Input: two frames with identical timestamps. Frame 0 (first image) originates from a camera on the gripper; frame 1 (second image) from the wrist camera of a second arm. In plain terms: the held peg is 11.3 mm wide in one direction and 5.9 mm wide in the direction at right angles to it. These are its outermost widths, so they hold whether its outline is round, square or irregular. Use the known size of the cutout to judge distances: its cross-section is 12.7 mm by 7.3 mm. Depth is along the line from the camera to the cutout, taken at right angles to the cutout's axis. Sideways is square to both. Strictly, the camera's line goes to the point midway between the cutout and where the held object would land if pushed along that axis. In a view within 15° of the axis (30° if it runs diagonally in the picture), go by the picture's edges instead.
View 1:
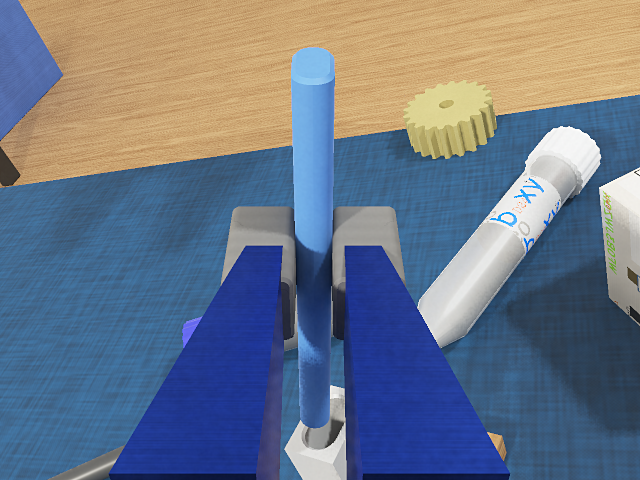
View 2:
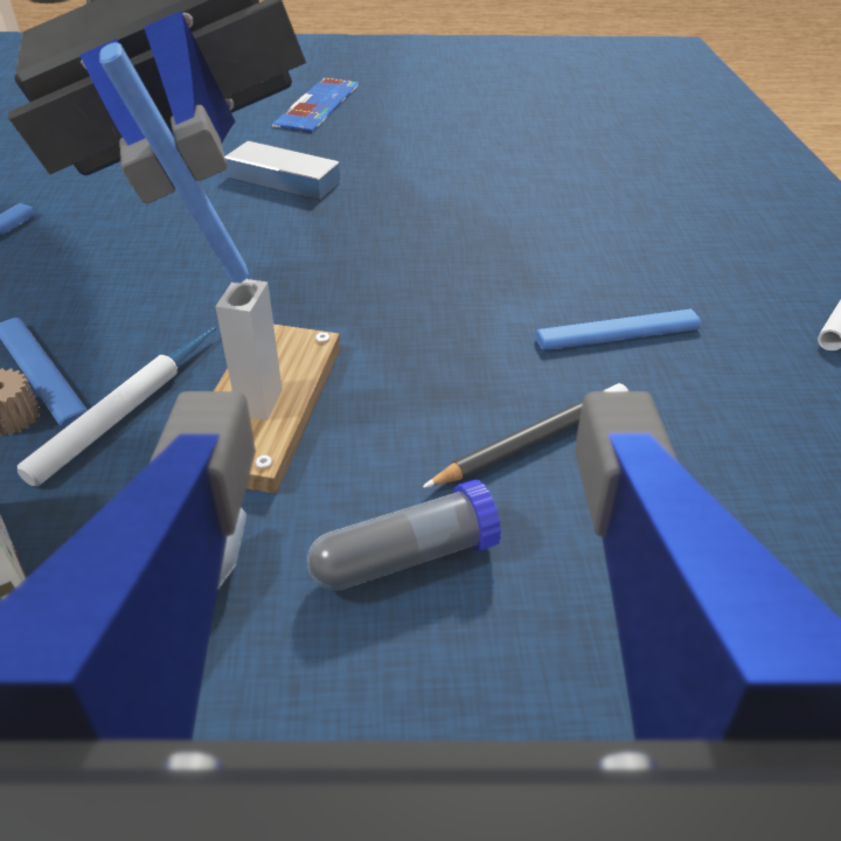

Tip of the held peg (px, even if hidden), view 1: (314, 406)
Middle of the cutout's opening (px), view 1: (326, 421)
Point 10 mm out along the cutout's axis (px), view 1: (311, 392)
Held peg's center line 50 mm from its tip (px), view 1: (313, 206)
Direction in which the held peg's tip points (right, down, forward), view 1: [0.00, 0.79, 0.62]
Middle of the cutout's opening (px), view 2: (242, 294)
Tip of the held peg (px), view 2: (239, 273)
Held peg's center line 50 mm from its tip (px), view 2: (159, 137)
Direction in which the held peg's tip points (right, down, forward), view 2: [0.27, 0.62, 0.74]
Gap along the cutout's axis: 6.9 mm
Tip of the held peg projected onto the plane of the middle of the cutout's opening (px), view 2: (242, 291)
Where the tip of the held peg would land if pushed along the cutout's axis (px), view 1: (325, 426)

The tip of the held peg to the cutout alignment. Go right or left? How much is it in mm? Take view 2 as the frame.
Left, 0.2 mm

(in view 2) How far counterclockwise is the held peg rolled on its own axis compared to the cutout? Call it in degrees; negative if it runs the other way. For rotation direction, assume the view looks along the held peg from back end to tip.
+28

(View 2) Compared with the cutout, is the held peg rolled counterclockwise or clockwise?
Counterclockwise

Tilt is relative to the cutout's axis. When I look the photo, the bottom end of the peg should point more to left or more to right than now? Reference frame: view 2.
left

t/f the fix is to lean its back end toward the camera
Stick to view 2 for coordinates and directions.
false

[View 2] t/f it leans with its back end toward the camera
true

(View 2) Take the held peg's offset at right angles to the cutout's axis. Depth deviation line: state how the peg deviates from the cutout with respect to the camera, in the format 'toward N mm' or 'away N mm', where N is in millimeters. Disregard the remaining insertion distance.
away 1.3 mm

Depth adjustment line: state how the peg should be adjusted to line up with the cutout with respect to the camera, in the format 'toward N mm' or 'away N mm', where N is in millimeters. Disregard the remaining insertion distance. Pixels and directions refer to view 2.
toward 1.3 mm

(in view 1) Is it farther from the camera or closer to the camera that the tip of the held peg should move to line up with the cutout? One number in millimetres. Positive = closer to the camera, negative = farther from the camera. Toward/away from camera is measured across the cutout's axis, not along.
-1.1
